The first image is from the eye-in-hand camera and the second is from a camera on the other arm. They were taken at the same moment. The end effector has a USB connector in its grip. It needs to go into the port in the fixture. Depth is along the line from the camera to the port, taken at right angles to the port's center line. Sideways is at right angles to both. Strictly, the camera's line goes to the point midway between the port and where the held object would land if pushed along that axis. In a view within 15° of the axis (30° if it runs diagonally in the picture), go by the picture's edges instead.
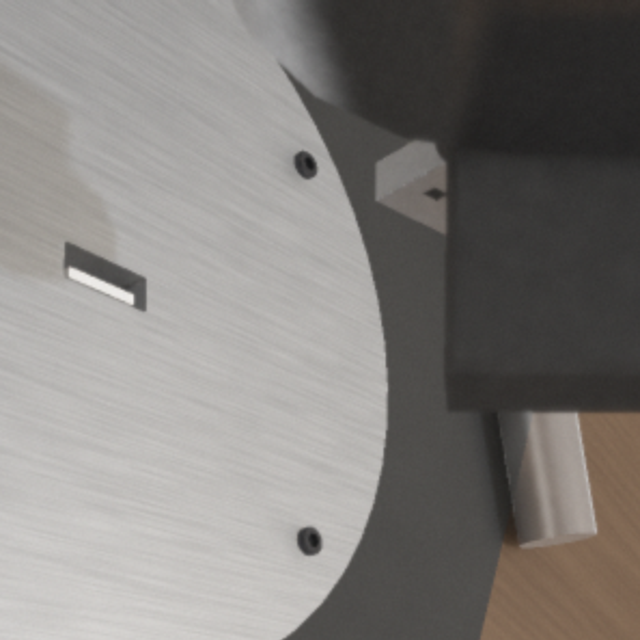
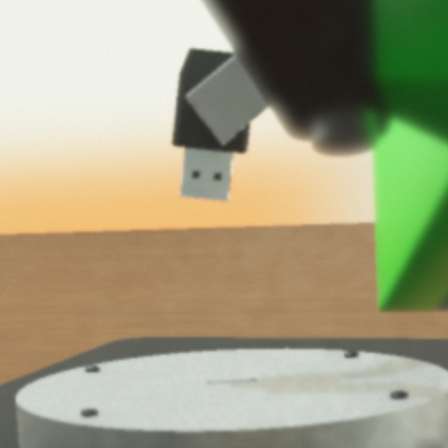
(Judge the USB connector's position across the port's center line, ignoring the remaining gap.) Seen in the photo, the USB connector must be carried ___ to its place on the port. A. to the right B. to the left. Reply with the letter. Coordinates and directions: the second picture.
A
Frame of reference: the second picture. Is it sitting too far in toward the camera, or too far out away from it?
Too far out away from it
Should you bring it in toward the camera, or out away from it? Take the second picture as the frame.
In toward the camera
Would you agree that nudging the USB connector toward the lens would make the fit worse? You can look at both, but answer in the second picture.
No
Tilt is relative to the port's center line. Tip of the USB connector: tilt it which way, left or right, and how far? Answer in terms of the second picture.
9° to the right
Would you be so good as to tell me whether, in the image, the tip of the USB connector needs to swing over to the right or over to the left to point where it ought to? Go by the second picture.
It needs to swing 9° over to the right.
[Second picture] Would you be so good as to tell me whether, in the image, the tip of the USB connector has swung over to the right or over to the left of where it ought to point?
It has swung 9° over to the left.
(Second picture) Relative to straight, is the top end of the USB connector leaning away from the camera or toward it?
It leans 3 degrees away from the camera.
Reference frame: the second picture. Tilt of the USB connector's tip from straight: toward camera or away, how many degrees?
Toward, 3°
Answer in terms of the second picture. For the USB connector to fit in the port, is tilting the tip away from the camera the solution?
Yes
